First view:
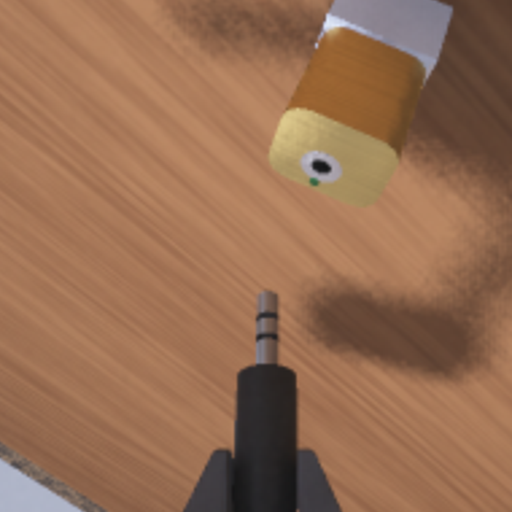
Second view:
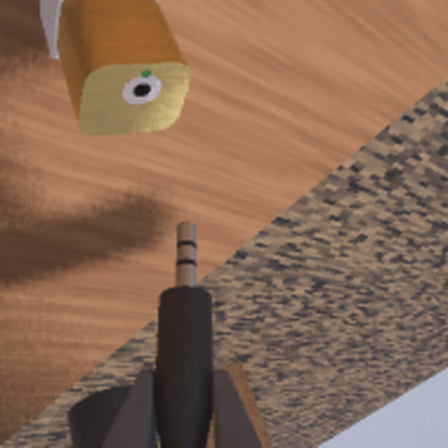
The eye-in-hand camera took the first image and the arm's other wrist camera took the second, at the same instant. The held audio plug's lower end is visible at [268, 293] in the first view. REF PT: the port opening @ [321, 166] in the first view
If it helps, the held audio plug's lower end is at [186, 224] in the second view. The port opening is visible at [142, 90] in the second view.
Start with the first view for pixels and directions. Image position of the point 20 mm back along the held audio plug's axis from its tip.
[266, 418]
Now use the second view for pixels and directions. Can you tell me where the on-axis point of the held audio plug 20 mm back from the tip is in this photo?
[185, 334]
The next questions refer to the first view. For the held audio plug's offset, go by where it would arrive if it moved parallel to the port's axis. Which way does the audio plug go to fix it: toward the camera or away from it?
Away from the camera, 3 mm.
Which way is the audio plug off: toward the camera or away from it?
Toward the camera, 3 mm.
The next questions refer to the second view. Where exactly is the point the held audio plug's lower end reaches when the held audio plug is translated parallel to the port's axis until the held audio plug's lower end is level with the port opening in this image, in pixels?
[140, 101]
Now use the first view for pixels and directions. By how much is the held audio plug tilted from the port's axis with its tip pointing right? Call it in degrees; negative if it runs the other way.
-19
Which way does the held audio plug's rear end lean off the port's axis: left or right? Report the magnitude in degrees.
19 deg right
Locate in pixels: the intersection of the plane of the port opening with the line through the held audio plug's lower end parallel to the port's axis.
[325, 156]
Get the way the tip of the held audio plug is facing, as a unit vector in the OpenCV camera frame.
[0.01, -0.72, 0.70]
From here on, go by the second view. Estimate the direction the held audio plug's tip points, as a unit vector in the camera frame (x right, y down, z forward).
[0.01, -0.72, 0.70]
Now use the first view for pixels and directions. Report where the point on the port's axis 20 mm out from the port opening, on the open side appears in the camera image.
[287, 247]
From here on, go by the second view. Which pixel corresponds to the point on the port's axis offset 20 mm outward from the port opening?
[170, 162]
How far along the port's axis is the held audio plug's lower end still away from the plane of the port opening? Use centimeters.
3.2 cm
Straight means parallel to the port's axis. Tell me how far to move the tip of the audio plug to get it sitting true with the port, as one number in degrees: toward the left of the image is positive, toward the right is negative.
19°
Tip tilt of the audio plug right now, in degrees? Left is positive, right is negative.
-19°
